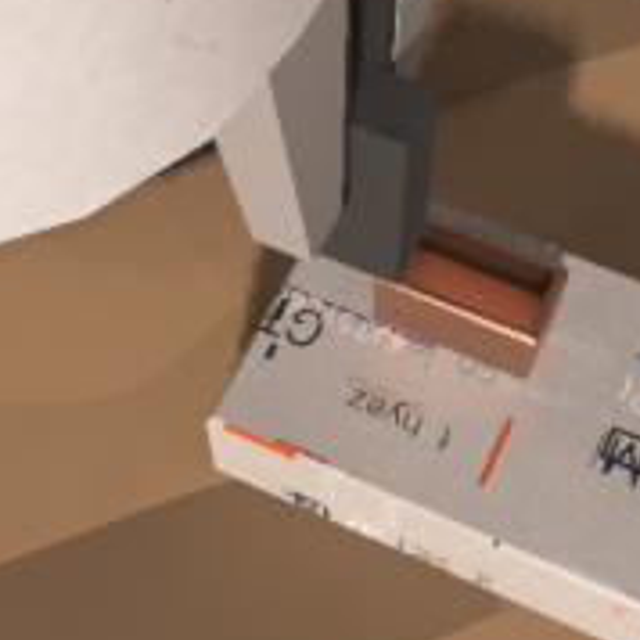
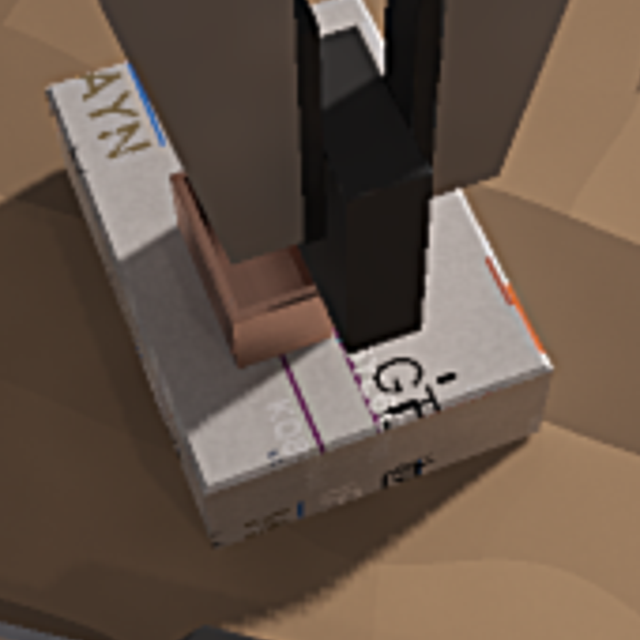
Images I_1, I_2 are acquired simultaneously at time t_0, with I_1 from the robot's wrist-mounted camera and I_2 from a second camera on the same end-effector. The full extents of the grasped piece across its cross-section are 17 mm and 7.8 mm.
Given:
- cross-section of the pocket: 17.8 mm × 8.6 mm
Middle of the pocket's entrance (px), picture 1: (472, 272)
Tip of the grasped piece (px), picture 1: (341, 231)
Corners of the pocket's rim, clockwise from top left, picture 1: (418, 217), (557, 272), (529, 330), (388, 273)
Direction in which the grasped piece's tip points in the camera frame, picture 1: [0.00, 0.45, 0.89]
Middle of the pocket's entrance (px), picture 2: (249, 229)
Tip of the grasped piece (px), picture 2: (352, 274)
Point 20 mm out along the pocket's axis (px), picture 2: (237, 113)
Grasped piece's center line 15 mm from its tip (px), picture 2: (351, 186)
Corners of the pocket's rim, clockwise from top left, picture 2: (183, 177), (258, 153), (317, 283), (239, 309)
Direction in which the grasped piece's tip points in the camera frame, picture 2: [0.00, 0.45, 0.89]
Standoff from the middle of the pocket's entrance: 8 mm
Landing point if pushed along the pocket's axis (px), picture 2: (352, 318)
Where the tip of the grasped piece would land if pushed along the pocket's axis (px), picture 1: (341, 269)
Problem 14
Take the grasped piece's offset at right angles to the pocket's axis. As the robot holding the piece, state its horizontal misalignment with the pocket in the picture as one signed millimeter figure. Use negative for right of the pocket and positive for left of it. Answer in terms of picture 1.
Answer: +15 mm
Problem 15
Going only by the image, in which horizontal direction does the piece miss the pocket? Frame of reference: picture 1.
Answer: Leftward
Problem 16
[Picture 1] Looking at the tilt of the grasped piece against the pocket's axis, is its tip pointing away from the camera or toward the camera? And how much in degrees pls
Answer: 0.0°
